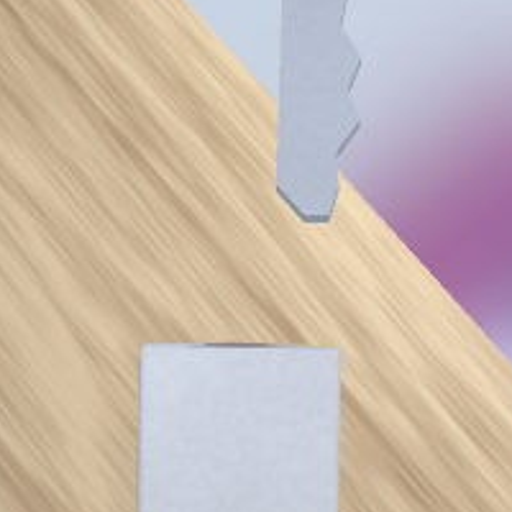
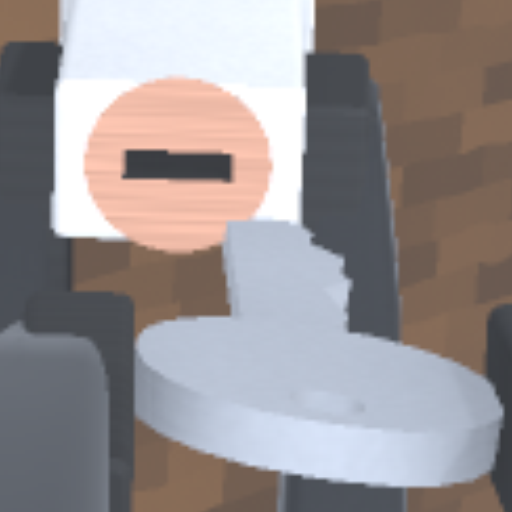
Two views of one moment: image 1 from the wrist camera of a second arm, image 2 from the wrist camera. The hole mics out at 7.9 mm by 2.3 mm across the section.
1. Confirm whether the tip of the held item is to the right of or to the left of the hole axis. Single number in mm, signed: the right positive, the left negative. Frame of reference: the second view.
+7
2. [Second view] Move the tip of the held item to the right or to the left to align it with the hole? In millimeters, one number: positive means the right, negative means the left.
-7
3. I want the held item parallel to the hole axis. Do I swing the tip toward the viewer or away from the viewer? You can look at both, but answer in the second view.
Toward
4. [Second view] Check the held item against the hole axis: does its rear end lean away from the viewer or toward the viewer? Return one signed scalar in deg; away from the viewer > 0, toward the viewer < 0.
-10
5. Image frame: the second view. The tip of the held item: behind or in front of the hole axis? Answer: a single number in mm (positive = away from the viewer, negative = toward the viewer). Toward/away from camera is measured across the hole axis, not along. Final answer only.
0
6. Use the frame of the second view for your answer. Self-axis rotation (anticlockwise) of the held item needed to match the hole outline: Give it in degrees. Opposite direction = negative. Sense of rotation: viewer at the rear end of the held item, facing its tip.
+7
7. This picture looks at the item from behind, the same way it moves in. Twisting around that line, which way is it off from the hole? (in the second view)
Clockwise.
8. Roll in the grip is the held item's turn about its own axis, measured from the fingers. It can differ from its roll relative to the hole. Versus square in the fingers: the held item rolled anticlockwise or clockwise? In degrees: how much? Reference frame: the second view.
Clockwise, 7 deg
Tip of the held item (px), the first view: (316, 218)
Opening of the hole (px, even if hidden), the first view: (236, 350)
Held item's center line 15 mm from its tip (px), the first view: (321, 64)
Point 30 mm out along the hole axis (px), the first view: (242, 22)
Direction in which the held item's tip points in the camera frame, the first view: [-0.04, 0.99, -0.14]
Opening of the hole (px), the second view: (177, 165)
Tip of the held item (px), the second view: (278, 234)
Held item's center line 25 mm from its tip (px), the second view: (299, 325)
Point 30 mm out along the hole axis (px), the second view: (167, 339)
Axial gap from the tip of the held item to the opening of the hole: 12 mm
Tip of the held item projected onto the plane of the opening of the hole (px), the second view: (277, 169)
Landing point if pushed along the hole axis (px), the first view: (314, 351)
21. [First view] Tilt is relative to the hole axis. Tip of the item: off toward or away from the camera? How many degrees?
Toward, 10°
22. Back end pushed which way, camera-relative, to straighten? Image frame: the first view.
Toward the camera.
